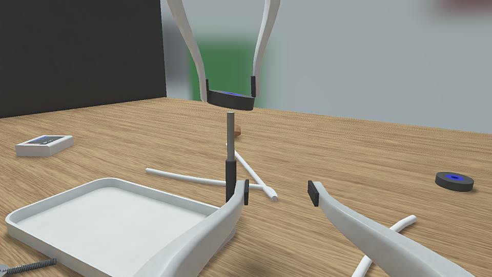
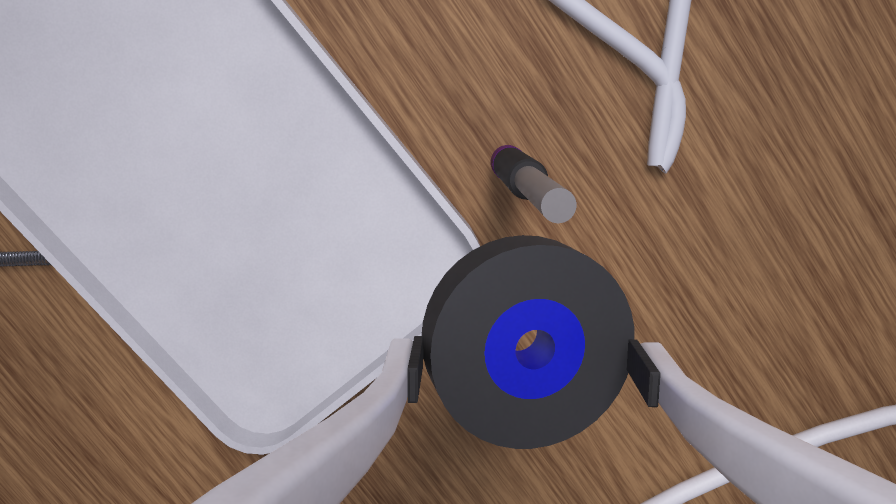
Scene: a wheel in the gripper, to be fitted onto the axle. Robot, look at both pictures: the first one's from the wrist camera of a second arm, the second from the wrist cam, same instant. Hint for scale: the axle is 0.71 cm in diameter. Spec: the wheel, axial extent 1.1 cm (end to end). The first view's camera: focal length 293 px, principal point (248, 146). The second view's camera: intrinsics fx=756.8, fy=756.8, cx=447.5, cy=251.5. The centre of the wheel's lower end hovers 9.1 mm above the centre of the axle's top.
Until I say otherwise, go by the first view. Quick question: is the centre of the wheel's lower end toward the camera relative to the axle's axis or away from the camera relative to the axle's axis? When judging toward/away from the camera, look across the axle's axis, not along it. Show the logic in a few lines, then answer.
The first view: leading end at (230, 106), axle at (230, 112)
The second view: leading end at (518, 332), axle at (558, 205)
Let g be the gap along the axis, d the offset away from the first view's camera, and s the offset to the right in the first view
s ≈ -0.5 mm
In the first view it looks 4.7 mm out along the axis: 0.98 g + 0.17 d = 4.7
In the second view it looks 23.5 mm across the axis (down is positive): -0.94 d - 0.35 s = 23.5
Solving: g = 9.1 mm, d = -24.8 mm
So: toward

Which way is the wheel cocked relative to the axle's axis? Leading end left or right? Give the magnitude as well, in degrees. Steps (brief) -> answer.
Leading end at (230, 106)
10 mm back along its center line: (232, 94)
If it were straight, that would be at (230, 94)
The difference has a component of 2.0 px right
At about 1.22 px/mm, that's 2.0 / 1.22 = 1.6 mm
Its tail end leans asin(1.6 / 10) = 9° that way, so its leading end points left
So: left, 9°

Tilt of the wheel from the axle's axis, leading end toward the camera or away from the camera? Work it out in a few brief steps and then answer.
If it were straight, the wheel would be seen about 81° from end-on
It's seen about 85° from end-on
Its tail end leans 85 - 81 = 4° away from the camera, so its leading end points toward the camera
So: toward

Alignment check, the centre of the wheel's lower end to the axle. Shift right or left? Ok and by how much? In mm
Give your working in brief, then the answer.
Leading end at (230, 106), axle at (230, 112)
Gap along the axis ≈ 9.1 mm
Pushed straight on, it lands at (230, 117)
Its miss has a component of 0.5 px left
Scale that way ≈ 1.14 px/mm
Offset = 0.5 / 1.14 = 0.4 mm
So: right, 0.4 mm
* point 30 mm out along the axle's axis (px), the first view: (230, 78)
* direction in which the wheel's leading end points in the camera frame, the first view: [-0.17, 0.96, 0.21]
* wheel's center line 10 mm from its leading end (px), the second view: (534, 348)
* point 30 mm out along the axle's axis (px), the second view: (590, 232)
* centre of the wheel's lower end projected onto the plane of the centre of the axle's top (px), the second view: (513, 318)

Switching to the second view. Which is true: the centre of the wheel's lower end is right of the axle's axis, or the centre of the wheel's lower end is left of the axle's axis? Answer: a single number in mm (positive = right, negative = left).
-8.7

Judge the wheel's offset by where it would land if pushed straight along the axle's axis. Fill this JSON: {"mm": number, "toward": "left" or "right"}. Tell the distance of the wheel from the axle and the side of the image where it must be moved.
{"mm": 8.7, "toward": "right"}
